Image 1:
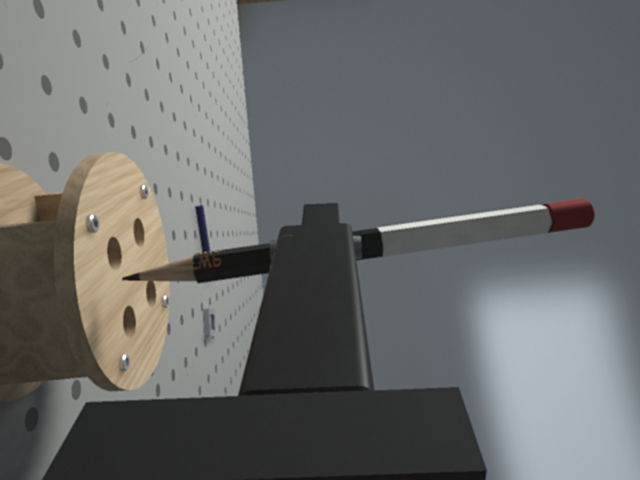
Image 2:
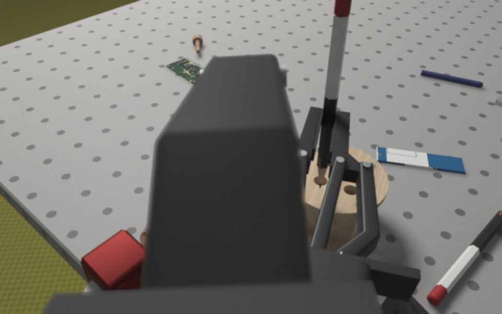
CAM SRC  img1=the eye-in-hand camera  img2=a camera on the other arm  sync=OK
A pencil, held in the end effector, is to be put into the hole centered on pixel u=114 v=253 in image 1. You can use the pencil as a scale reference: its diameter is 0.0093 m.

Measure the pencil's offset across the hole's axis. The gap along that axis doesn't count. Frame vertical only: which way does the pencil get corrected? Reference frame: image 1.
Toward the top

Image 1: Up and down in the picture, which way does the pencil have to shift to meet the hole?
Up

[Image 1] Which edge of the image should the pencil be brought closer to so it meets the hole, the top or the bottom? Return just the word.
top

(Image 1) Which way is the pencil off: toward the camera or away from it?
Toward the camera, 14 mm.

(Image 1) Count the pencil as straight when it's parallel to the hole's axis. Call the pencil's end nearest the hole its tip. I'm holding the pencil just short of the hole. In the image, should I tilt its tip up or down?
Up

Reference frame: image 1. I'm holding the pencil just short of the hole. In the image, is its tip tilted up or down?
Down

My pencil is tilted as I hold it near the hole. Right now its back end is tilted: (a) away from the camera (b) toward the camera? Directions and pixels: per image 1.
a
